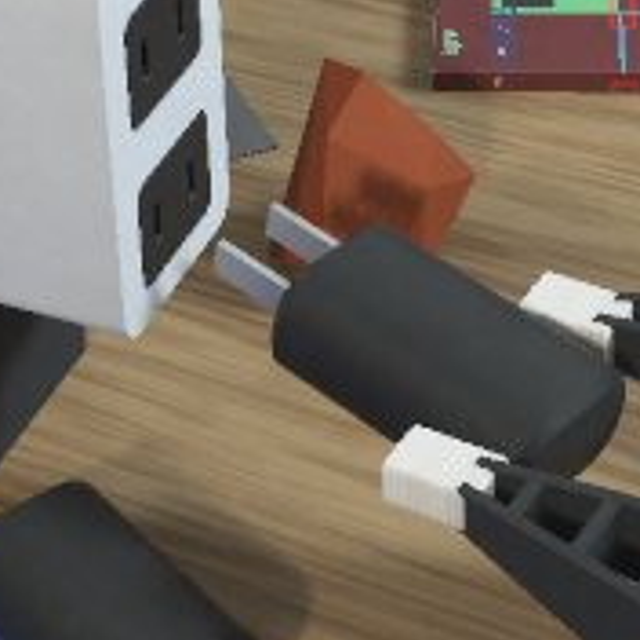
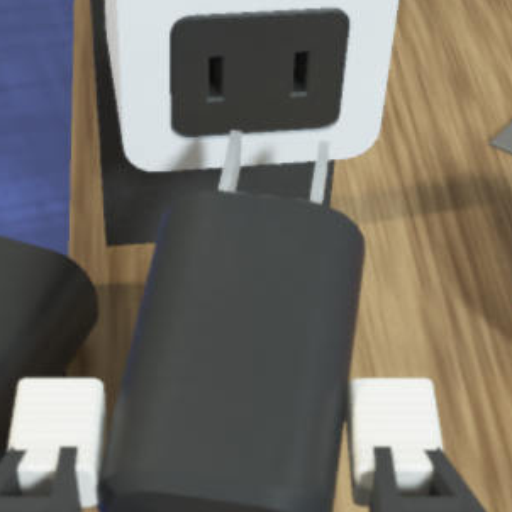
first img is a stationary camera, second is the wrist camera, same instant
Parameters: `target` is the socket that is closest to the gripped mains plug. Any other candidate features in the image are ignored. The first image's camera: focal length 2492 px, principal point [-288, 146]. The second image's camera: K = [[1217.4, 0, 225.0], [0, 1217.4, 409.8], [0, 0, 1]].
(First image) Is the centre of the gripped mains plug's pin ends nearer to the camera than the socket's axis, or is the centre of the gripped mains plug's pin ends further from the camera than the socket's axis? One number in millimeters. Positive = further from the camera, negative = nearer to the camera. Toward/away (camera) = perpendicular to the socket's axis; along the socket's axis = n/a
4.7
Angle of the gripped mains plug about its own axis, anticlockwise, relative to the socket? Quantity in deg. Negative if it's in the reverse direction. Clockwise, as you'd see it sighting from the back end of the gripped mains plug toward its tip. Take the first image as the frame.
1.4
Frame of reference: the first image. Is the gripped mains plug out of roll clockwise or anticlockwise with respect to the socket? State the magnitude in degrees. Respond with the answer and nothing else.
Anticlockwise, 1.4°
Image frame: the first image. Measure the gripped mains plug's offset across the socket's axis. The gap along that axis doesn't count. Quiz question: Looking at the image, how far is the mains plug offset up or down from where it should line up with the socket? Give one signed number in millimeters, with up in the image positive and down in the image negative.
-3.2 mm
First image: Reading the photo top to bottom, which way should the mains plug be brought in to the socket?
Toward the top
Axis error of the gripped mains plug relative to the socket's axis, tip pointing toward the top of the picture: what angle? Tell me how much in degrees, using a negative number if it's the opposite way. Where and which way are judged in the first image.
18.3
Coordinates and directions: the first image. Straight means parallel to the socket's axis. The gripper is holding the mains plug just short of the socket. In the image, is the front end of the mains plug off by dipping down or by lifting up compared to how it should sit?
up
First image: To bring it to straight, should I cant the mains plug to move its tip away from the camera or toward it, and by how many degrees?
Tip toward the camera, 7.3°
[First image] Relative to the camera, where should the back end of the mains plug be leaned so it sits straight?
Away from the camera
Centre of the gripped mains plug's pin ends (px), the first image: [243, 235]
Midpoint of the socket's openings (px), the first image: [175, 199]
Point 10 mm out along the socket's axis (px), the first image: [233, 212]
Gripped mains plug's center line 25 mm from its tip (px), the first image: [367, 316]
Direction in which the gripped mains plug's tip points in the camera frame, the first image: [-0.64, -0.48, 0.60]
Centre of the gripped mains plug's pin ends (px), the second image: [279, 149]
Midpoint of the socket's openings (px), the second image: [258, 76]
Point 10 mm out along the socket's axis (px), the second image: [269, 115]
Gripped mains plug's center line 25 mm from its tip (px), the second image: [255, 284]
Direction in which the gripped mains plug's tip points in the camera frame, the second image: [0.16, -0.83, 0.53]
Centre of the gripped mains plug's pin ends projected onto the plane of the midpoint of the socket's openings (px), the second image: [267, 107]
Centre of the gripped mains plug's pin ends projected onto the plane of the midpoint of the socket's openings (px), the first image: [181, 221]
